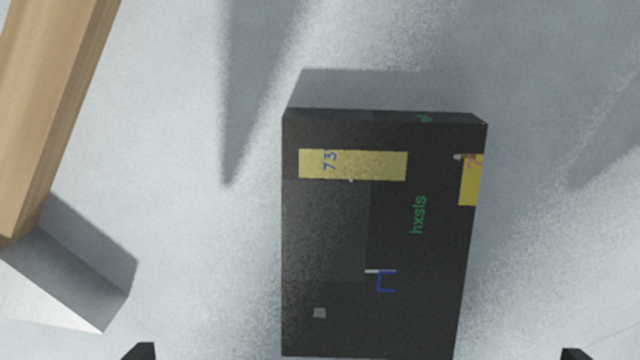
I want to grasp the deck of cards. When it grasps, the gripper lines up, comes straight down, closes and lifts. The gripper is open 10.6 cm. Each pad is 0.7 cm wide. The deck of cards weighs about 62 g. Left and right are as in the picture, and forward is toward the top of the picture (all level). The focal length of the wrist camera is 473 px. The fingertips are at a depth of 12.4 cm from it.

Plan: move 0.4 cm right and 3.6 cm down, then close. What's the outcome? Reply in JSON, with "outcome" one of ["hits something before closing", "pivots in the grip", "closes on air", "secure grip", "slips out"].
{"outcome": "secure grip"}
